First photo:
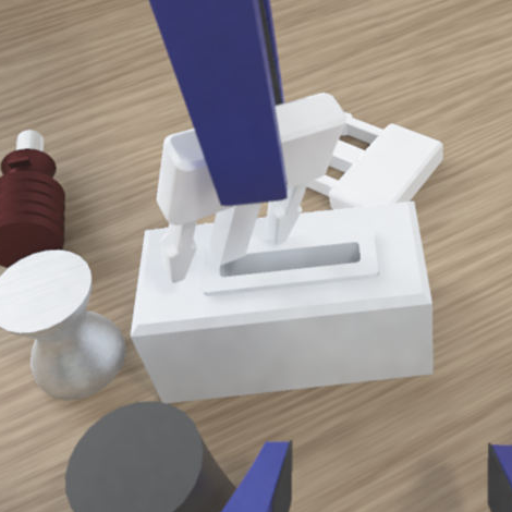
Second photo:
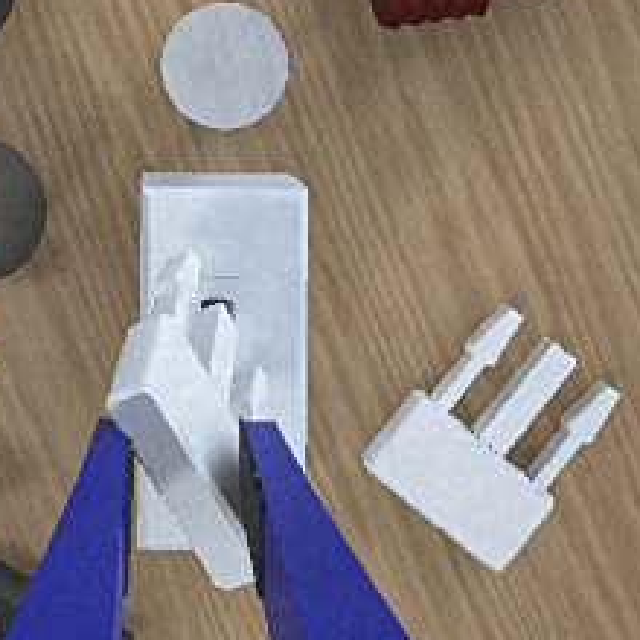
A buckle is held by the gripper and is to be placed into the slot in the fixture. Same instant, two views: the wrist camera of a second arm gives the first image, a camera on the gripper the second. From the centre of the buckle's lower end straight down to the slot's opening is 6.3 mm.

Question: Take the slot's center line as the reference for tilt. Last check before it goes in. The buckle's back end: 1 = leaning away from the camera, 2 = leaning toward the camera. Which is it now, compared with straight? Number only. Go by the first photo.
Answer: 2
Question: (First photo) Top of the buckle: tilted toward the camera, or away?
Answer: Toward
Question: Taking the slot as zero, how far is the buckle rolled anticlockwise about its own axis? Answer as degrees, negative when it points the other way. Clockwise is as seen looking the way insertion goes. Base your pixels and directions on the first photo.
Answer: 28
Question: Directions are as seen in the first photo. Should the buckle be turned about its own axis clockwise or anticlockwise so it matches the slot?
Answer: Clockwise
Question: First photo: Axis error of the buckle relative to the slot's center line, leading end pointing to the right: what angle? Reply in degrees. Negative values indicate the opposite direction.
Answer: -17
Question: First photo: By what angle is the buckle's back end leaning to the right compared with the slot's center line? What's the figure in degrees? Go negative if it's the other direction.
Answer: 17
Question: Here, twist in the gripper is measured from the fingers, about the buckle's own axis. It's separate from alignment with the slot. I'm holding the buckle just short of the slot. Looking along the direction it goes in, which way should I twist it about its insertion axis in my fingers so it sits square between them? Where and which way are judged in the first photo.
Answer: Clockwise
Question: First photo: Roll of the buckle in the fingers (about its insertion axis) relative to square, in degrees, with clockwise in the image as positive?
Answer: -29°
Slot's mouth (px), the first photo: (290,259)
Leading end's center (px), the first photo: (226,251)
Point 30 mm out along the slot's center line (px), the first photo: (272,178)
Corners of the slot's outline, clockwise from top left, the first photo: (220,256), (359,241), (361,262), (219,277)
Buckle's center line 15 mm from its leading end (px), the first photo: (235,219)
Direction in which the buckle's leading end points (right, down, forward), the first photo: [-0.26, 0.59, 0.76]
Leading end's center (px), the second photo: (216,320)
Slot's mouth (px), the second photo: (216,388)
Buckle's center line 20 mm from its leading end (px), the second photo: (206,380)
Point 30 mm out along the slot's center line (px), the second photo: (226,438)
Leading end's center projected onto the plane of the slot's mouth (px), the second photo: (214,313)
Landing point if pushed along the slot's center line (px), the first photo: (231,267)
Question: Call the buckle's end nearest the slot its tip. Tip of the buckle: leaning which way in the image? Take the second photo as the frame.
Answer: Right
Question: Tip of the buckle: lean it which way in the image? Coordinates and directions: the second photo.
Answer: Left
